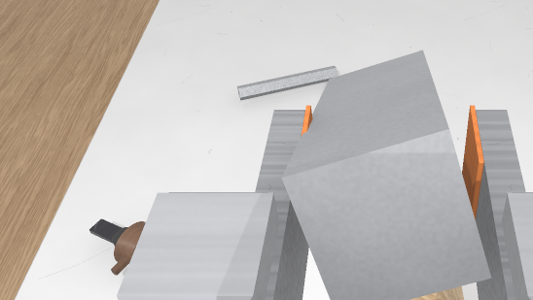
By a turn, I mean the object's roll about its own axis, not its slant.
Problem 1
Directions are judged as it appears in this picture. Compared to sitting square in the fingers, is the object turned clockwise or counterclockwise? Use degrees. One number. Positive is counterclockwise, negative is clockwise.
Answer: 17
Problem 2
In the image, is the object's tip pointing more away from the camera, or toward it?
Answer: away
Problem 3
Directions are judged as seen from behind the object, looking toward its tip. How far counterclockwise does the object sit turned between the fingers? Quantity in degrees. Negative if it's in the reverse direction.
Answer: 17
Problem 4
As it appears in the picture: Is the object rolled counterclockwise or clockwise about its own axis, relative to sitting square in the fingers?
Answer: counterclockwise
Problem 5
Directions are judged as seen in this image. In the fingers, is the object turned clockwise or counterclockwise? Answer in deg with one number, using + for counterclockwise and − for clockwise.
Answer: 17
